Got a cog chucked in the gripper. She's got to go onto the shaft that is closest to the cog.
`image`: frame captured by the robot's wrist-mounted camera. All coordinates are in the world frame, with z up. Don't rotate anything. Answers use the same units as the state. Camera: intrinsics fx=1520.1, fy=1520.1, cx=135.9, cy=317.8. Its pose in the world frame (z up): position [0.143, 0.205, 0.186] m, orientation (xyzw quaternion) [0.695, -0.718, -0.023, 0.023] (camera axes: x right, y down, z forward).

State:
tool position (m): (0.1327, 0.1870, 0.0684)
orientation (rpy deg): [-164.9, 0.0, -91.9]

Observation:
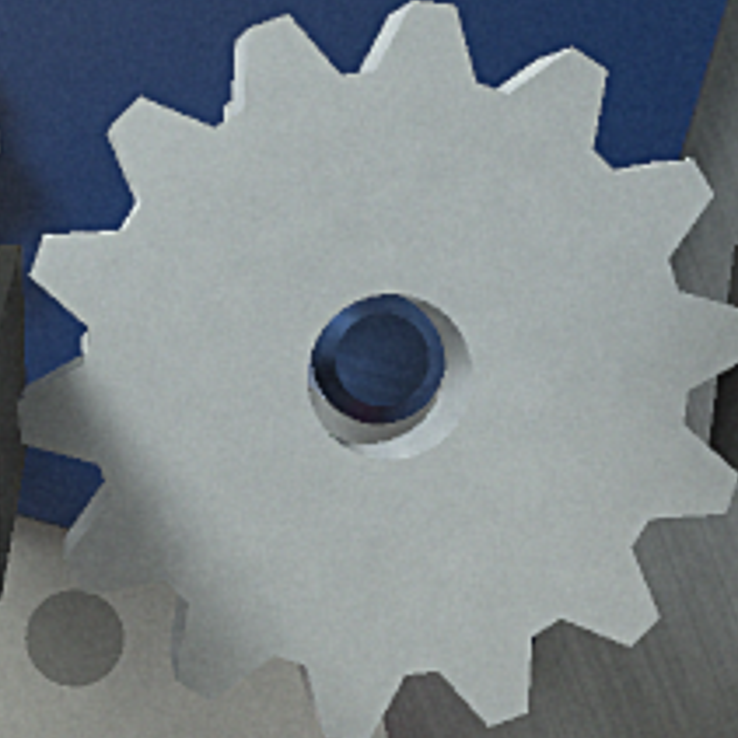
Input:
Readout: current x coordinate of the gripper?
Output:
0.1327 m

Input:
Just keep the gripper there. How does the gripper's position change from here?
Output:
(0.0000, 0.0000, 0.0000)
